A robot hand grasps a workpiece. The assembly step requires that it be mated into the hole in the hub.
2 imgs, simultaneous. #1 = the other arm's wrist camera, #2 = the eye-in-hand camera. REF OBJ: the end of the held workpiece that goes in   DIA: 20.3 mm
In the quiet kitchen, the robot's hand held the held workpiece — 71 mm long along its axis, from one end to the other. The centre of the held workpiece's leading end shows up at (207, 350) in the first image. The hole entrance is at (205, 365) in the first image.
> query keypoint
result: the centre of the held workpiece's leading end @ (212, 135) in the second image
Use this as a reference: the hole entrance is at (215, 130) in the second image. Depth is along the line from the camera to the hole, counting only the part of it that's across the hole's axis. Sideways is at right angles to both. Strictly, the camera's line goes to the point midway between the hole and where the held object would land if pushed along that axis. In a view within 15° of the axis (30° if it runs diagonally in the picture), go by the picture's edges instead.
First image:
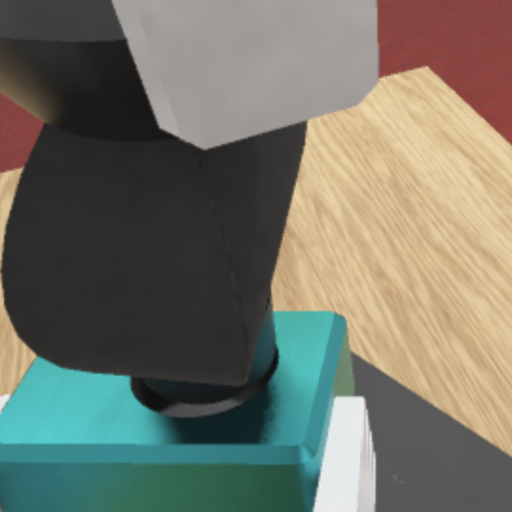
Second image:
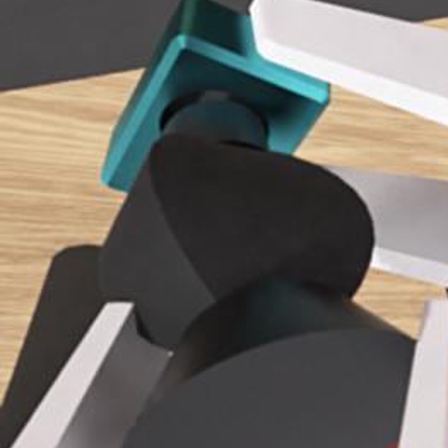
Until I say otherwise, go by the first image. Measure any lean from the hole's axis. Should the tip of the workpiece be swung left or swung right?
It should be swung right.
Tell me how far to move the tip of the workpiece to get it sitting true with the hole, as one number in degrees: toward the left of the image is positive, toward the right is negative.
-2°
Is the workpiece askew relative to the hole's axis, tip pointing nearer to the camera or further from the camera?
further
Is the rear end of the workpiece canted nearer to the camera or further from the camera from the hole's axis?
nearer
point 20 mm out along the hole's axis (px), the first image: (178, 254)
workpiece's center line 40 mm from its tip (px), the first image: (167, 143)
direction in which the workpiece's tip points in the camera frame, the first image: [-0.09, 0.67, 0.74]
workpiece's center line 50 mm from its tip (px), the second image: (264, 324)
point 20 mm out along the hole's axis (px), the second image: (205, 198)
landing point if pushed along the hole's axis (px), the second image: (214, 127)
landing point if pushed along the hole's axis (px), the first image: (210, 363)
